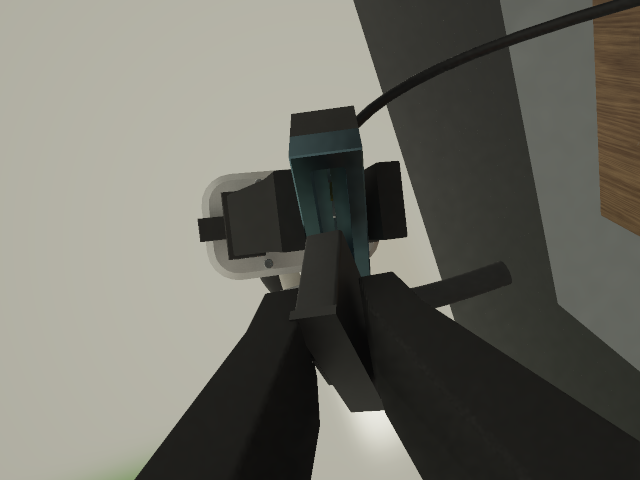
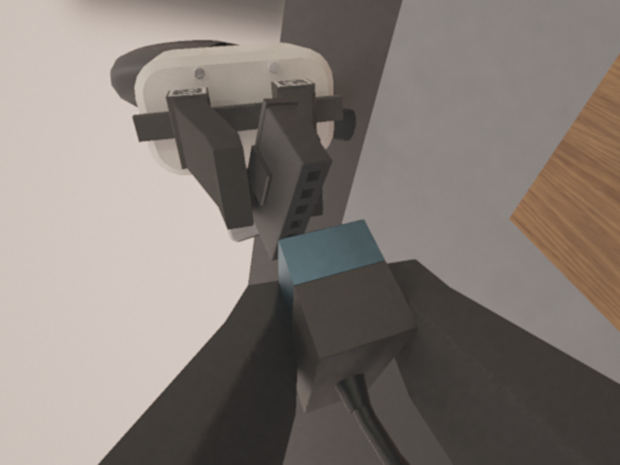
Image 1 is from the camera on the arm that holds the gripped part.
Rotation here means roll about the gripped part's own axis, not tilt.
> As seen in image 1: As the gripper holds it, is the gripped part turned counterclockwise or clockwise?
Counterclockwise
